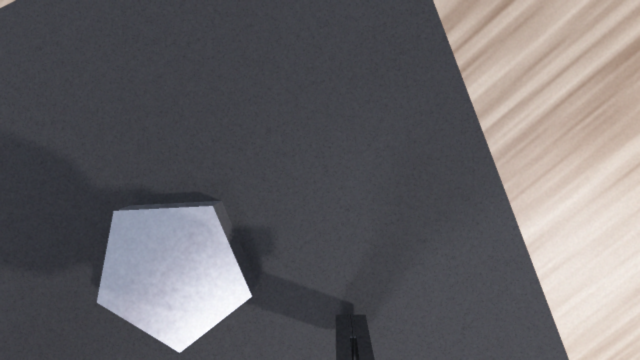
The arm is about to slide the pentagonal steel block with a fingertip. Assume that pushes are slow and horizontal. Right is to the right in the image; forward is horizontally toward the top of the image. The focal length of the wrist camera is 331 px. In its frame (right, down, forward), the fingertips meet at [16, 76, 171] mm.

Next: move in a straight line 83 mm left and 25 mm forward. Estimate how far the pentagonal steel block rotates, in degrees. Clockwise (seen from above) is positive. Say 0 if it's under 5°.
0

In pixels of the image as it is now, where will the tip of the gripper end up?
[188, 278]
